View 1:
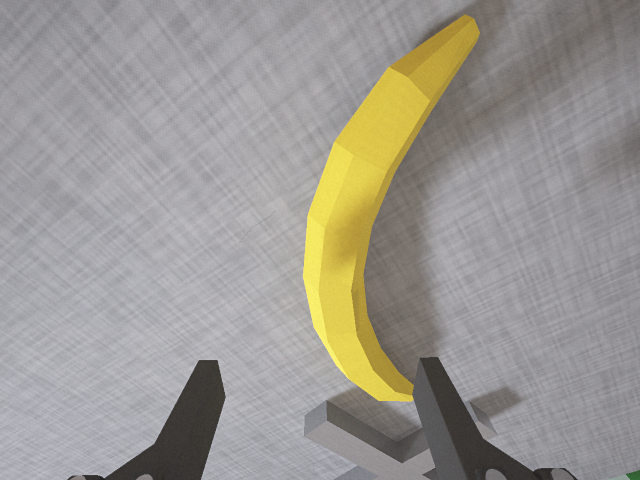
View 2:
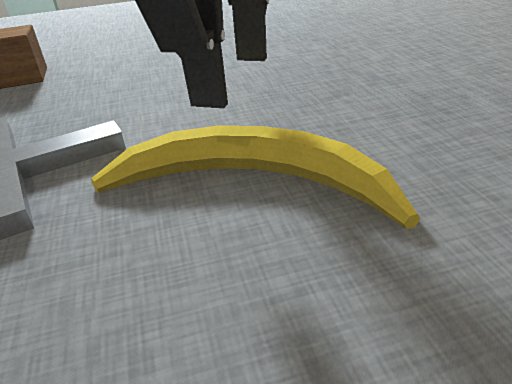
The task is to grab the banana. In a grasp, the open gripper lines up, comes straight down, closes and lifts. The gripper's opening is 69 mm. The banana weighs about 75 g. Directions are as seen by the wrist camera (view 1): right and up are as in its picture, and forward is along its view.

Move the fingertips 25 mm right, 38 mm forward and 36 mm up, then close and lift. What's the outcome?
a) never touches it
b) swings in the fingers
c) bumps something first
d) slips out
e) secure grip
e

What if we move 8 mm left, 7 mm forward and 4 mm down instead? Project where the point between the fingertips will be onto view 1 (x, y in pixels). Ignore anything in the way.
(298, 378)

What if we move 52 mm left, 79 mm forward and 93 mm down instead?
(236, 468)

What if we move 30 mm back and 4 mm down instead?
(318, 451)

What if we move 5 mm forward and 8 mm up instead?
(319, 351)

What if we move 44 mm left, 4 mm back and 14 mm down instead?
(190, 424)
